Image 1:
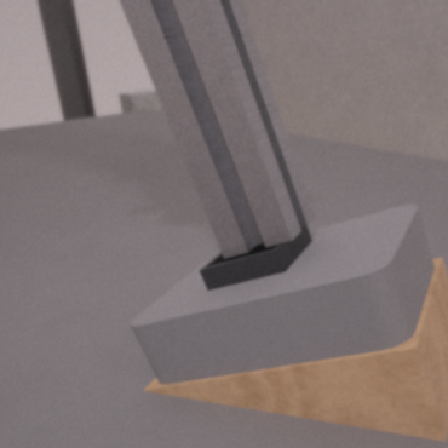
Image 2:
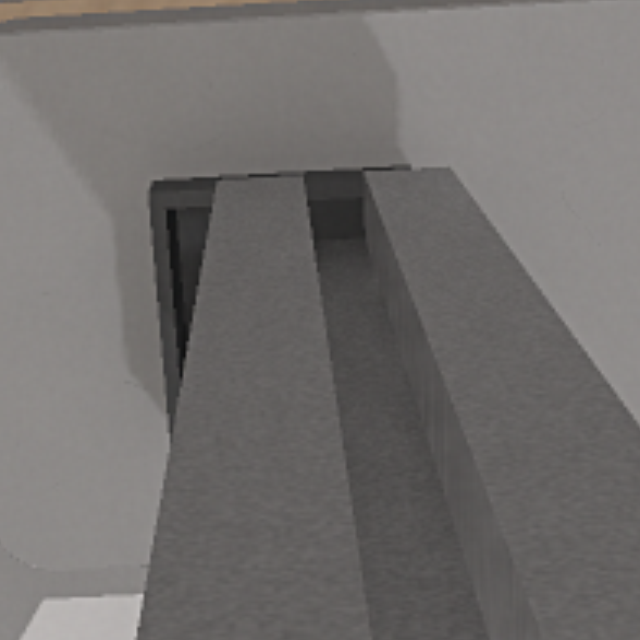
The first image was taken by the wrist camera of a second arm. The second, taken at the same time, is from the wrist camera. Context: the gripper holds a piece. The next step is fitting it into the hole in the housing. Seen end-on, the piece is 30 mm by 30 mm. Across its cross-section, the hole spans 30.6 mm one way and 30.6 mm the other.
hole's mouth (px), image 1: (253, 244)
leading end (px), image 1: (270, 237)
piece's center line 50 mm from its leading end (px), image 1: (224, 112)
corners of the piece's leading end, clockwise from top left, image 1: (224, 258), (253, 234), (315, 217), (291, 240)
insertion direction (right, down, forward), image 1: [0.35, 0.87, 0.34]
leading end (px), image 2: (337, 289)
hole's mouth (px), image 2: (288, 318)
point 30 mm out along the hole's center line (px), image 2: (292, 386)
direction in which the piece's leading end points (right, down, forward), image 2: [0.00, -0.44, 0.90]
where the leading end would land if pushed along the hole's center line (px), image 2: (336, 289)
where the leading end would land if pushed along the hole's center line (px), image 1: (271, 238)

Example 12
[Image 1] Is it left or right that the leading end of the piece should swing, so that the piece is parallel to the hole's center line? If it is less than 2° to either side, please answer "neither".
neither

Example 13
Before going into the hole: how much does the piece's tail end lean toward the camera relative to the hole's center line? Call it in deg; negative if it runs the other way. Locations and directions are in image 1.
-1

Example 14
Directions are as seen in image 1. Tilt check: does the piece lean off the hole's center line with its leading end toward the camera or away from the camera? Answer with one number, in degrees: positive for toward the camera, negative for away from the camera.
1

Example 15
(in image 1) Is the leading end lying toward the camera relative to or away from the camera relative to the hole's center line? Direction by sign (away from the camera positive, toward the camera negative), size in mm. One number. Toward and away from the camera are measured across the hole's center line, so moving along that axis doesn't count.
0
